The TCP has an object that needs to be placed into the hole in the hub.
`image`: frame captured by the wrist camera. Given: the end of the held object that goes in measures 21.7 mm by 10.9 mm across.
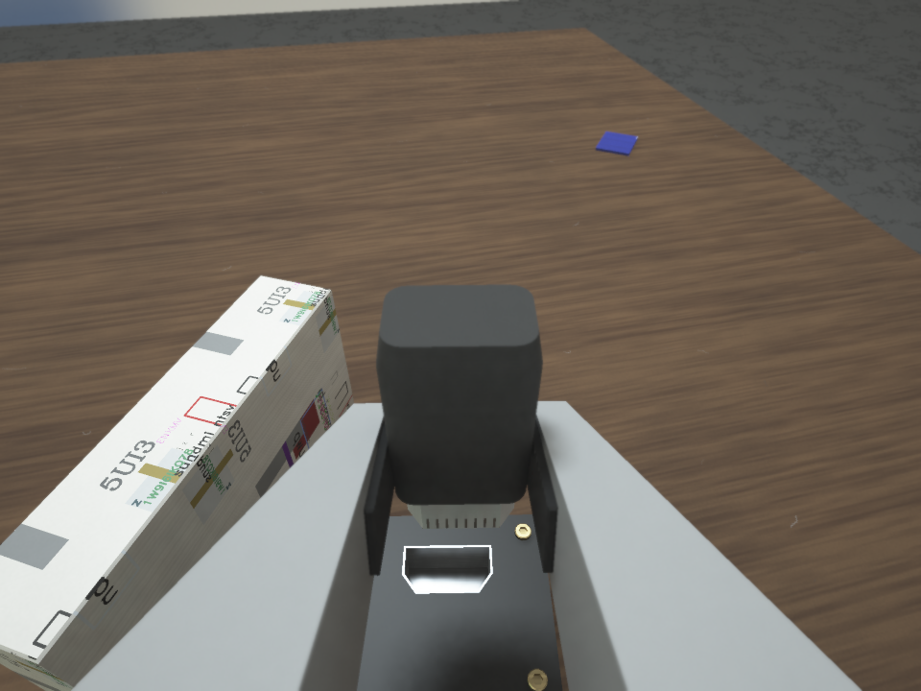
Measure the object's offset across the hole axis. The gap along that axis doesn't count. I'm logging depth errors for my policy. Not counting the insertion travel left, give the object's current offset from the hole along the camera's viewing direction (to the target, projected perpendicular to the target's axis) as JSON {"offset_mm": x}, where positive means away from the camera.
{"offset_mm": -5.0}
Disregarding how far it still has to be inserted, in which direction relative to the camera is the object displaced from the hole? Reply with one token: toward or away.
toward
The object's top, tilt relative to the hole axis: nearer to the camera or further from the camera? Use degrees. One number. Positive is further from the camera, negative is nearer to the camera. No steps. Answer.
0
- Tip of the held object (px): (461, 504)
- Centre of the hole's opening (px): (447, 568)
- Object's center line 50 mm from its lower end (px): (459, 318)
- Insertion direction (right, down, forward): [0.00, 0.73, 0.68]
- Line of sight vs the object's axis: 31°
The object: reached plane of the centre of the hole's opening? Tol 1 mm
No
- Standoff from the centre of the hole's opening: 39.4 mm
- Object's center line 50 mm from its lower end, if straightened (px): (460, 319)
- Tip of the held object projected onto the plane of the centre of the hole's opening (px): (461, 587)
